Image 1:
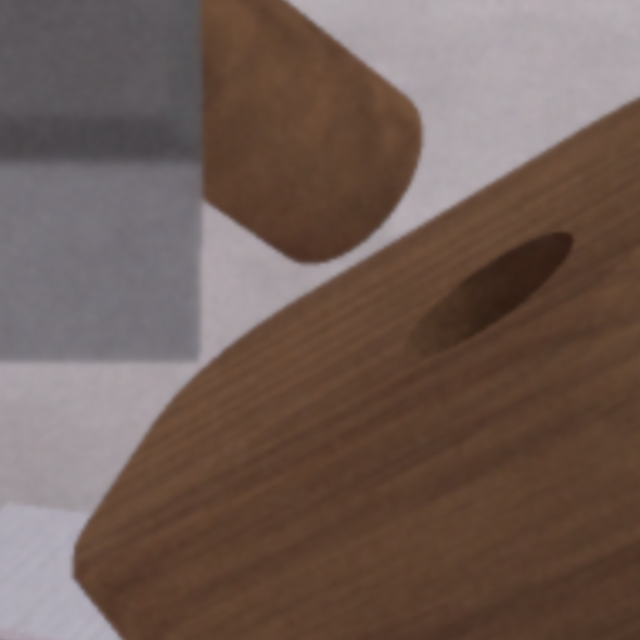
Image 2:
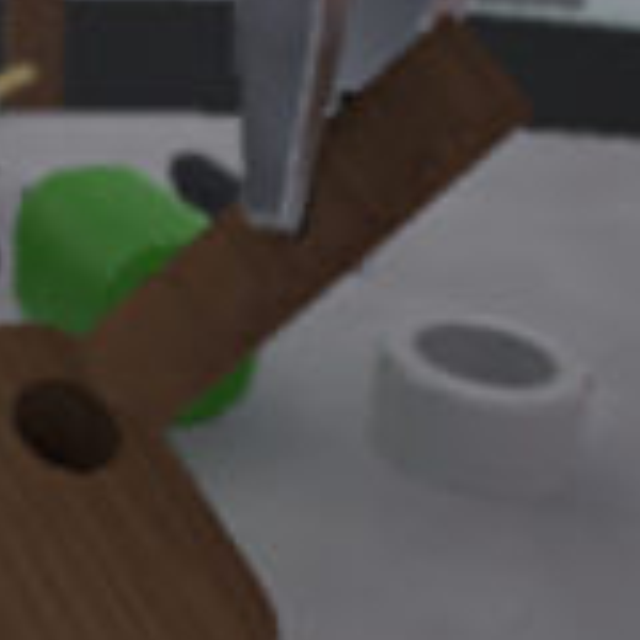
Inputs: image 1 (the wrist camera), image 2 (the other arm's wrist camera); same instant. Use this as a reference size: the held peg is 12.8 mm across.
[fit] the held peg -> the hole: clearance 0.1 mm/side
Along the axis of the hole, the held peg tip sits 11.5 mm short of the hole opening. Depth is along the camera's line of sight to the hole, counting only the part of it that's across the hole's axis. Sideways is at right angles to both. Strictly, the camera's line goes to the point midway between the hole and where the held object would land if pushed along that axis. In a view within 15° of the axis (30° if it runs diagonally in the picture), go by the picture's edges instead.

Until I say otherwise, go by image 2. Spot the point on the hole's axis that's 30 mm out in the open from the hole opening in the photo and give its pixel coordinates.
[175, 242]
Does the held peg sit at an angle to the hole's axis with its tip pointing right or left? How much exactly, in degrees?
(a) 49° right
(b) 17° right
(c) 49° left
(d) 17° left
d
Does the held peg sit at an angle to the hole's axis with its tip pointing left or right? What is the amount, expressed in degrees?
left, 17°
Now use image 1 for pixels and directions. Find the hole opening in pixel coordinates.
[487, 294]
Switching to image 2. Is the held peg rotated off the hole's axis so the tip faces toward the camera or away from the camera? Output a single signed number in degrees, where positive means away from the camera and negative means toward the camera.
-26
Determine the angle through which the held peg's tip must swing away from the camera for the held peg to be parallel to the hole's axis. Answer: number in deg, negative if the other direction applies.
26
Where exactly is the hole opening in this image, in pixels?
[67, 424]
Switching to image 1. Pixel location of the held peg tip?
[343, 175]
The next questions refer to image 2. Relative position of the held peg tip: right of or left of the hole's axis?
right
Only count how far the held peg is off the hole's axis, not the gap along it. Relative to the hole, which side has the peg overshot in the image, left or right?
Right
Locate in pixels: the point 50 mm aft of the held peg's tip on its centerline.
[487, 65]
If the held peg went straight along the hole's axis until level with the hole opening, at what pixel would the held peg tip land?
[82, 446]
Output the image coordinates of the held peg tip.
[122, 382]
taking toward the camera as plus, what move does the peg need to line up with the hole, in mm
-1.5 mm
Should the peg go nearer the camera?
No
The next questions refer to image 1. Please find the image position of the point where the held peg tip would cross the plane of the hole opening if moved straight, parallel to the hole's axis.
[448, 317]
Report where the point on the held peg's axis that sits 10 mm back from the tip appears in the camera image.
[236, 96]
